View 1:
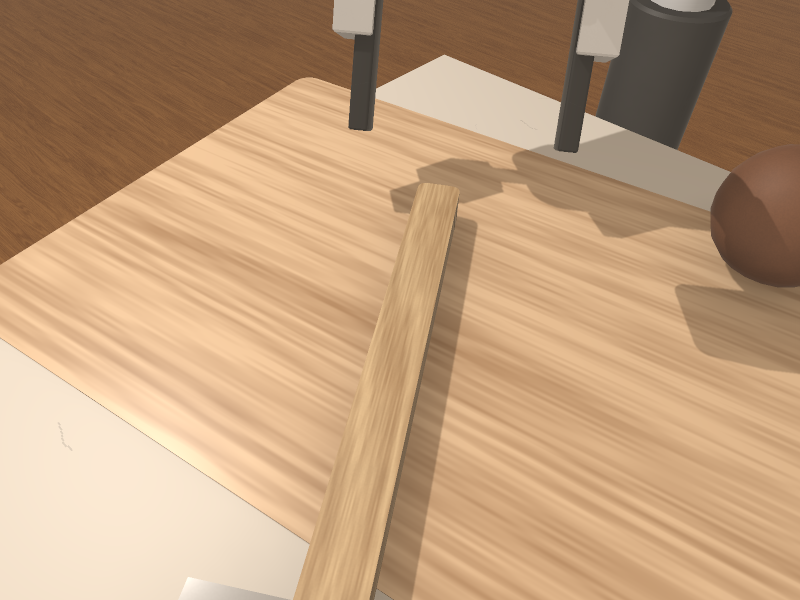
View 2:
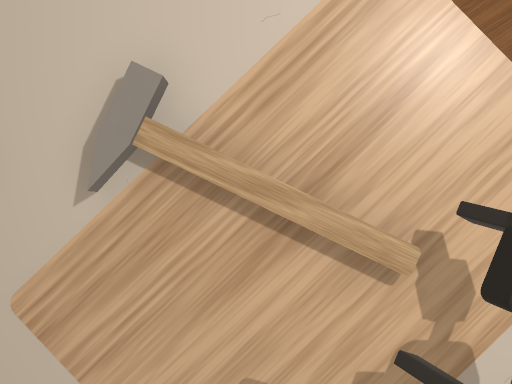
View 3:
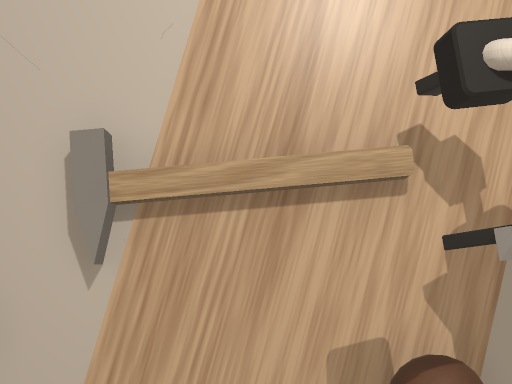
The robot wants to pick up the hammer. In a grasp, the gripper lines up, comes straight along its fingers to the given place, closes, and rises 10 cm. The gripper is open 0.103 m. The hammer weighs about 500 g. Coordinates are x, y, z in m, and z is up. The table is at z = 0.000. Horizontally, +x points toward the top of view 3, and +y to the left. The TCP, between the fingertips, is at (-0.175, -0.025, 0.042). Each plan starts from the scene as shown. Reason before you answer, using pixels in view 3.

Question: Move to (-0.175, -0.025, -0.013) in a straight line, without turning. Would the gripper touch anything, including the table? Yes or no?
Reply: Path of the gripper's tip: (438, 164) to (420, 175)
Height above the table: 0.042 m to -0.013 m
After 0.038 m, a finger hits the table at (423, 107).
Answer: Yes

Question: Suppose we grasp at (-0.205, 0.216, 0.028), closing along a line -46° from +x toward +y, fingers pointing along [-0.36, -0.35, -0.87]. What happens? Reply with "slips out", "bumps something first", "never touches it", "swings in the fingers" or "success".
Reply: Open fingertips: (61, 255) and (162, 159)
Their height above the table: 0.028 m
Way in: clear.
The fingers overlap it by 0.004 m from their tips.
They meet a corner or a slope.
That's too steep for friction to hold.
Answer: slips out
